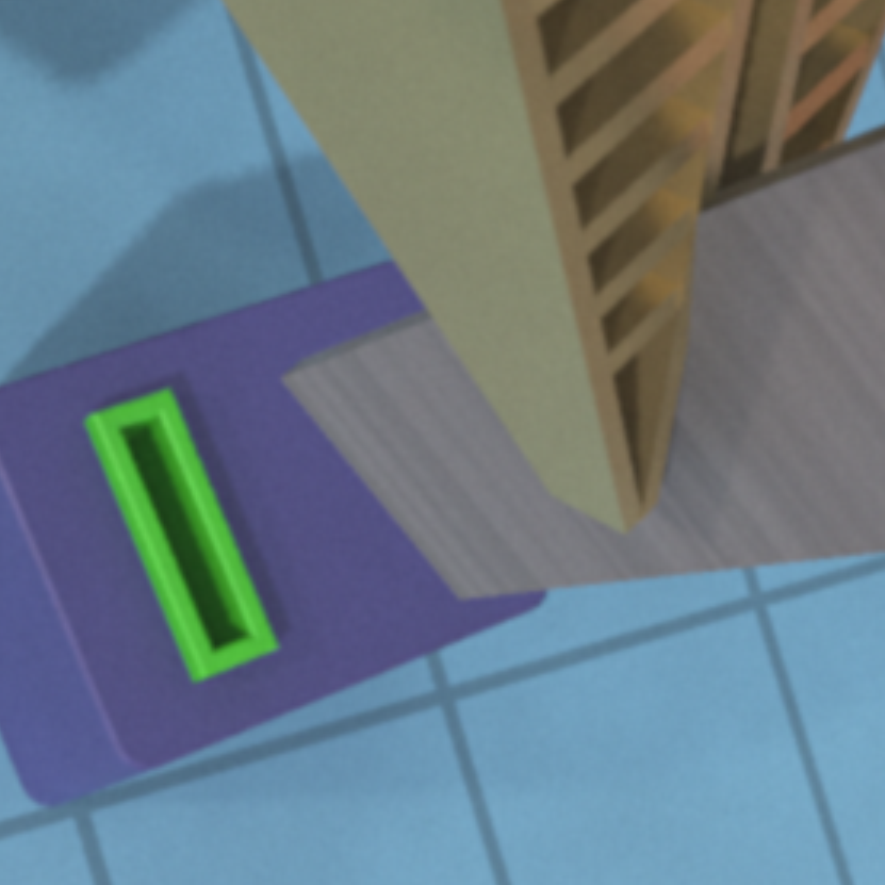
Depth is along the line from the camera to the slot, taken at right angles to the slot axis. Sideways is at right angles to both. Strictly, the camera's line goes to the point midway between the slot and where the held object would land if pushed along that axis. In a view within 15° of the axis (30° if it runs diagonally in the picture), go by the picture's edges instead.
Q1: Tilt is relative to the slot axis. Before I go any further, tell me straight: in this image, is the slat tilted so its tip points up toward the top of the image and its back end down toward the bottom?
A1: Yes
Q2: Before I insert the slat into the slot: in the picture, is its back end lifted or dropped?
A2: Dropped
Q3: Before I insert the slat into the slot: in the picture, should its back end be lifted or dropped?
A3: Lifted
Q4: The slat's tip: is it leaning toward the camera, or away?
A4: away
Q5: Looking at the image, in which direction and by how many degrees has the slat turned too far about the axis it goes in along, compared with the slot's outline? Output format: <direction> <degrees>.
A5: counterclockwise 20
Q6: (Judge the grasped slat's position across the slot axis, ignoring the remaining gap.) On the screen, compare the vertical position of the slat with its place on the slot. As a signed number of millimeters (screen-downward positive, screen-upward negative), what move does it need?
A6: -4.9 mm
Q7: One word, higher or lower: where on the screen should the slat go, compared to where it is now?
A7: higher
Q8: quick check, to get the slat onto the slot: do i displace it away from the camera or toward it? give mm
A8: away from the camera, 7.4 mm
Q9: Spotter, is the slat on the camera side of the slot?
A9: Yes
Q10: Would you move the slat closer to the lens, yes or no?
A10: No
